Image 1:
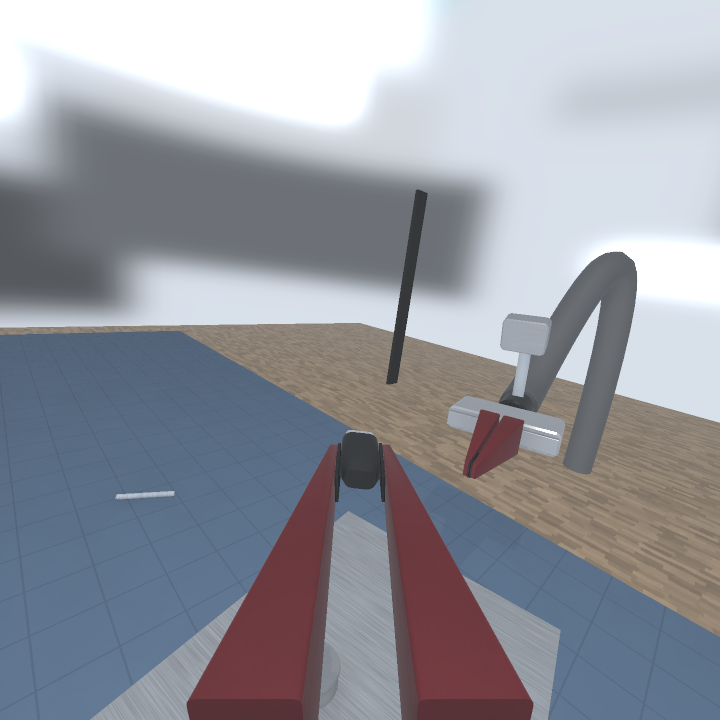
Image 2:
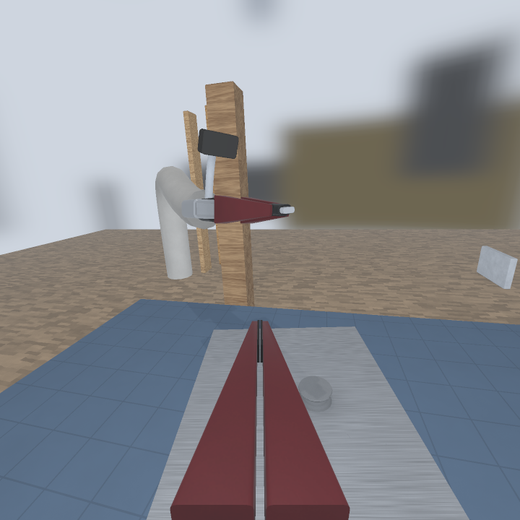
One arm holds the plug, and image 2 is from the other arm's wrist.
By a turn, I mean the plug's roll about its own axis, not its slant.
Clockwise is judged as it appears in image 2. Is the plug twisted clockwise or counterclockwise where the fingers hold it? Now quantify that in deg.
7 deg counterclockwise
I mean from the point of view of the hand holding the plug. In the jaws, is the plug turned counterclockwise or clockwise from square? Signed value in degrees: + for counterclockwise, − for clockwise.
-7
